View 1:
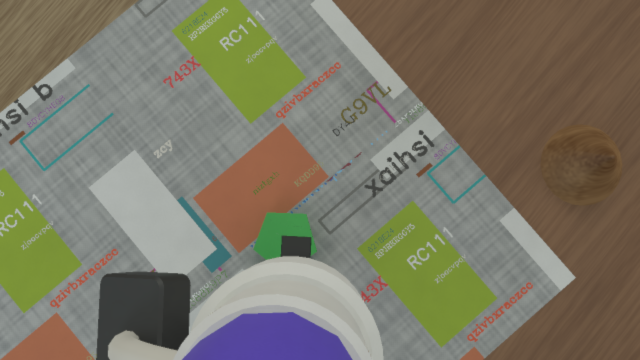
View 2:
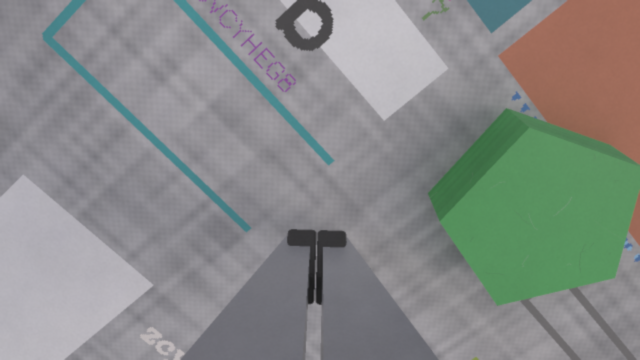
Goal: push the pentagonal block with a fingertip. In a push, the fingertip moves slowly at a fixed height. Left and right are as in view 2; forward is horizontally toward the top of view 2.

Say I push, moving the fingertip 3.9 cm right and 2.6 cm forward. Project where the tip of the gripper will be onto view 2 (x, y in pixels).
(499, 136)

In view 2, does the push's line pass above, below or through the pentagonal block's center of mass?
Above it

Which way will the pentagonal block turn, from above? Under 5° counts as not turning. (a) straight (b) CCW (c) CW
c
